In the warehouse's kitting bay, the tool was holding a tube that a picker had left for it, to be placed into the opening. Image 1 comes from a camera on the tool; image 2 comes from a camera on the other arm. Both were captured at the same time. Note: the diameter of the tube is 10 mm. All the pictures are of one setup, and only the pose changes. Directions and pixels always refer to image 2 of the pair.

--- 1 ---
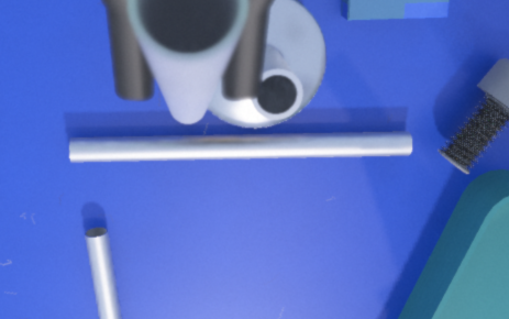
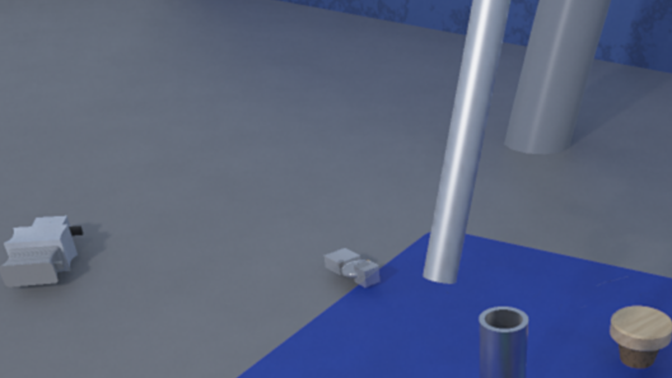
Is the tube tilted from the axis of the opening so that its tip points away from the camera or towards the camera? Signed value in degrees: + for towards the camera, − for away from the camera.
17

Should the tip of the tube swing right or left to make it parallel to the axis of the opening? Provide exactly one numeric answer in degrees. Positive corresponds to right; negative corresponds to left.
11

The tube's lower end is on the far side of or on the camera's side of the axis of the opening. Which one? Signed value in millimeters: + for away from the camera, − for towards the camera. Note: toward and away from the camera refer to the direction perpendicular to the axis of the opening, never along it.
15.7
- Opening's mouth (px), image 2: (503,319)

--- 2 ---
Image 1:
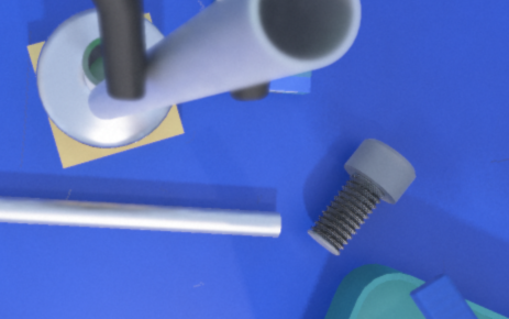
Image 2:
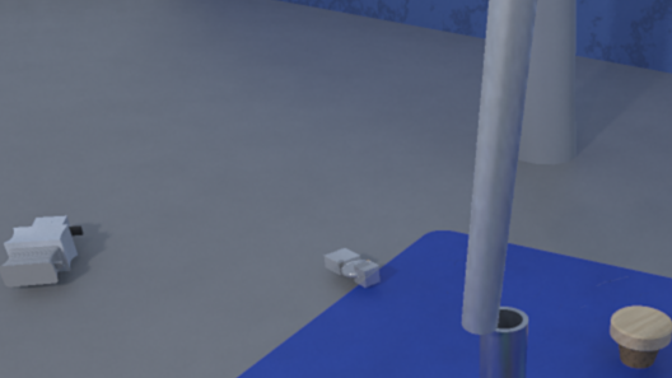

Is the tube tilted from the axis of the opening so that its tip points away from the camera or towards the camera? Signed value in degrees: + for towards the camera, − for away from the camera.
-4

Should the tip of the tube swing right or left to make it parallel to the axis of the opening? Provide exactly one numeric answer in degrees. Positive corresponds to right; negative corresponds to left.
5

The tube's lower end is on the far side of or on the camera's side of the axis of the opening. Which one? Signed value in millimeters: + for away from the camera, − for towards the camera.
-8.2
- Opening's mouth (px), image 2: (503,319)

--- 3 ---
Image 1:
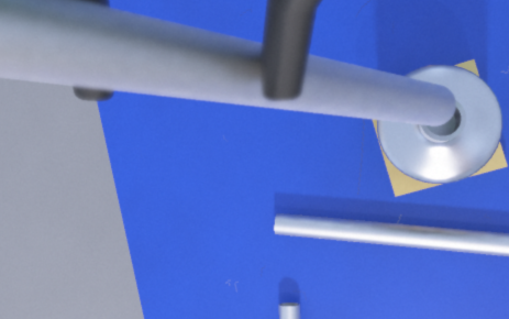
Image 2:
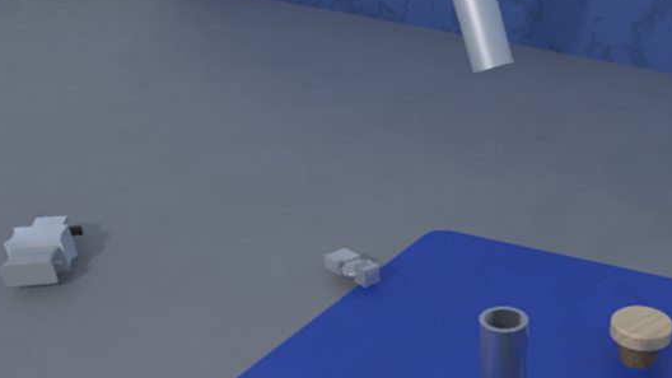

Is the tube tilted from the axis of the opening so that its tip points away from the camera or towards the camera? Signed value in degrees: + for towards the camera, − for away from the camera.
14

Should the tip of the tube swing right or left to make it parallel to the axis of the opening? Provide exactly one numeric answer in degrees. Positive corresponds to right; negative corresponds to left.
-17

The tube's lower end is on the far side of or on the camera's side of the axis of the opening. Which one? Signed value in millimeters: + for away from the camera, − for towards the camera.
2.7
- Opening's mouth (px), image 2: (503,319)

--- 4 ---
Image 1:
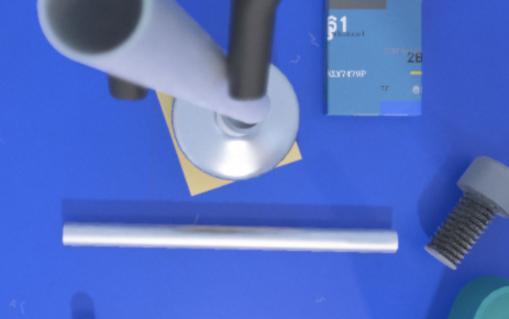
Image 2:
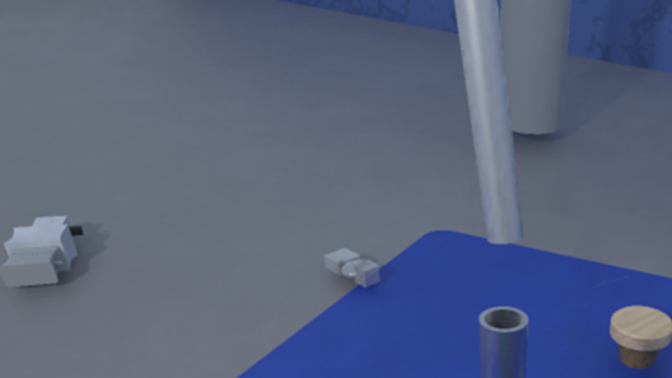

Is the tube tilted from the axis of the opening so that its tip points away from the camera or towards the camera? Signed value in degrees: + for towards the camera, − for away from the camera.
6

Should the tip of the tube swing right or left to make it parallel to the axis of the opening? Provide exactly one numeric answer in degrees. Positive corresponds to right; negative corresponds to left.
-8

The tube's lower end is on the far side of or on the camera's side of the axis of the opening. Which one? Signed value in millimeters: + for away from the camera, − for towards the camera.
0.0
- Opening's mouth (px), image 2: (503,319)

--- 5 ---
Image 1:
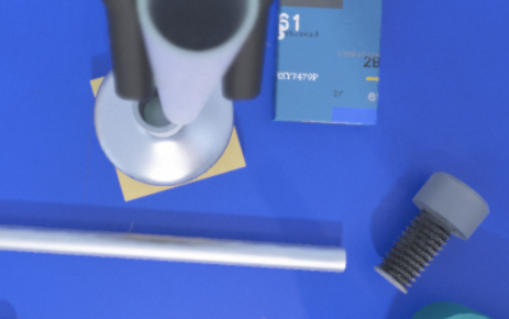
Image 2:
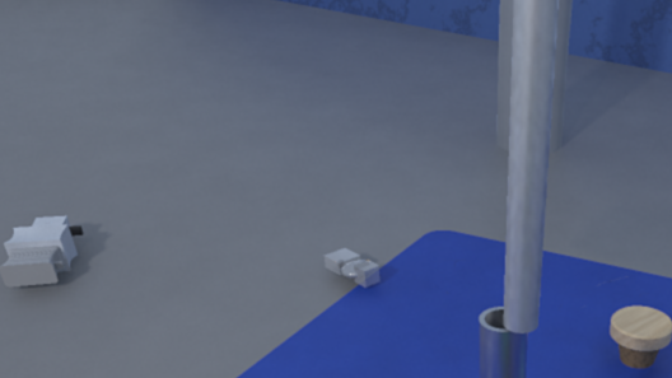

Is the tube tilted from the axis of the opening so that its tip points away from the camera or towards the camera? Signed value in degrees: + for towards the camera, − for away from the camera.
-1

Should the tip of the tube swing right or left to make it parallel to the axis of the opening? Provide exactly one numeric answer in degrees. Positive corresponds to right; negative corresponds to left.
1

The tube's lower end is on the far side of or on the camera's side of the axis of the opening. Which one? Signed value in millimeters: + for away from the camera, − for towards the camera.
-3.4
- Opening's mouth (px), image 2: (503,319)
